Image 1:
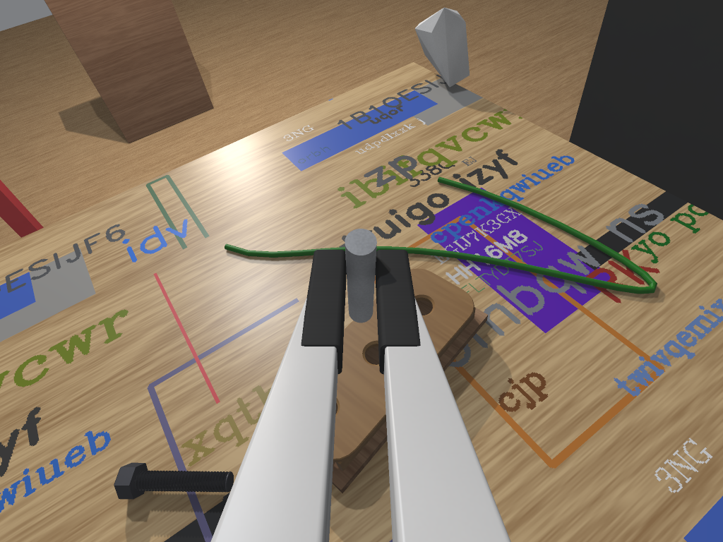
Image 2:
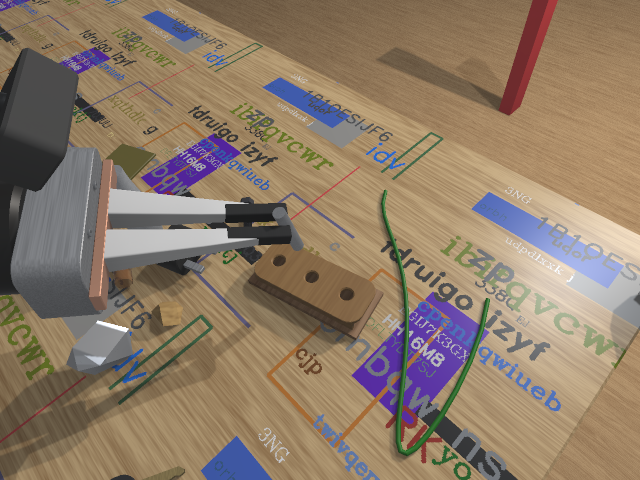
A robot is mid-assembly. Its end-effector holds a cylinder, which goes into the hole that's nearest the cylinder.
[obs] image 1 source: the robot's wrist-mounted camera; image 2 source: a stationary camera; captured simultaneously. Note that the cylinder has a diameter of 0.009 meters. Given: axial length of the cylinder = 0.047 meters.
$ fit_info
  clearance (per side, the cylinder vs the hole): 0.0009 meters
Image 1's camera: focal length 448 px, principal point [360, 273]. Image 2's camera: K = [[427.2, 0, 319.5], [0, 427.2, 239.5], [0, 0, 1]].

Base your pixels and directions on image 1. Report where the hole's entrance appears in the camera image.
[376, 352]
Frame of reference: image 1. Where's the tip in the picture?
[360, 311]
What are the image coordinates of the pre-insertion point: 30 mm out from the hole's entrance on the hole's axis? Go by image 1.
[370, 315]
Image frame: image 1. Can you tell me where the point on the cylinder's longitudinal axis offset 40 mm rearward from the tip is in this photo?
[360, 254]
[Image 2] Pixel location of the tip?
[297, 245]
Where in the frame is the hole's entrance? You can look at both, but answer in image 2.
[311, 276]
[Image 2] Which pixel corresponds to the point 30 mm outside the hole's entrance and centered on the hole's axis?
[308, 255]
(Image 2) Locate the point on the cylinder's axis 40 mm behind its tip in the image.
[282, 218]
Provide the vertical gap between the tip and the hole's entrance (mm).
42 mm
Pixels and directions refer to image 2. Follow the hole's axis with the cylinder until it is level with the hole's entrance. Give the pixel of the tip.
[303, 275]
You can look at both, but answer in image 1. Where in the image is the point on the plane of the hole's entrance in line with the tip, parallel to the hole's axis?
[371, 365]
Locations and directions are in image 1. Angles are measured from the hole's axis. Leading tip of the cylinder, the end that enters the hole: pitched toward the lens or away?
Away
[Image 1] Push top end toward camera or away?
away
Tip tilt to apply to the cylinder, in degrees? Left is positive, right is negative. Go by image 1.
-5°
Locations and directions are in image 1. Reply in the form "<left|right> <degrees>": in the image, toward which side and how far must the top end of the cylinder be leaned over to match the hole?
left 5
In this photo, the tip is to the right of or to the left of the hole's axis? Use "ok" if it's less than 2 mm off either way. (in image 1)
Left
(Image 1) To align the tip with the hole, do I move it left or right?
Right
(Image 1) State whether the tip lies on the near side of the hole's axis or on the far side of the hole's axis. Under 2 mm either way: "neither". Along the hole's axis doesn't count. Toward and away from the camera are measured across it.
Near side
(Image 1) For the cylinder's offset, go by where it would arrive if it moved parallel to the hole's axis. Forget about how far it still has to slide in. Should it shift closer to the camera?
No
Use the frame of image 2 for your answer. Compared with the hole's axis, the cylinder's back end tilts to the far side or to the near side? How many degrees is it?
Near side, 7 deg
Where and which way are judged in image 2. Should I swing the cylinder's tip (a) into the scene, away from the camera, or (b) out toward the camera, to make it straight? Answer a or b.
b
